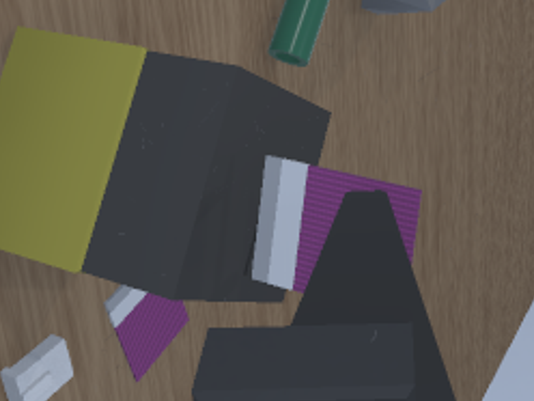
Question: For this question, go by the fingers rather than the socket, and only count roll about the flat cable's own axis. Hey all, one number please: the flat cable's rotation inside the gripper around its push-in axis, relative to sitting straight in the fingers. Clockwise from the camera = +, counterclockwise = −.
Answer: 22.1°

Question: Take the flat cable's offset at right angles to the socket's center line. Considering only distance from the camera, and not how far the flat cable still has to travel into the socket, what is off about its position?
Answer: It is too close to the camera

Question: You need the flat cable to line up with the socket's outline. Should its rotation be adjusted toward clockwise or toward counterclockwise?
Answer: It should be adjusted toward clockwise.
